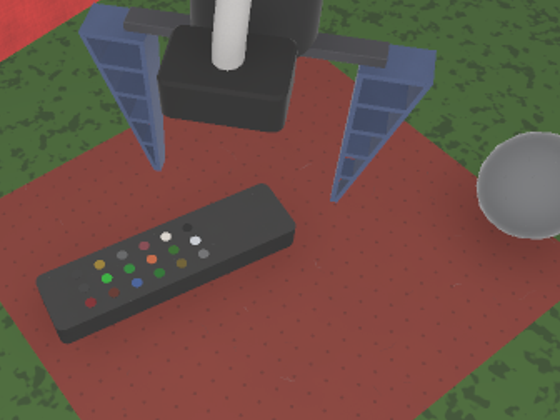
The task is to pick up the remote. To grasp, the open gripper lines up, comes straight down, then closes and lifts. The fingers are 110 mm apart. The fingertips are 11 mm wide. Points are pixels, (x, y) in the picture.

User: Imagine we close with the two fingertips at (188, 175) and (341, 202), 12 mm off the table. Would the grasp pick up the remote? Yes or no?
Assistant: No
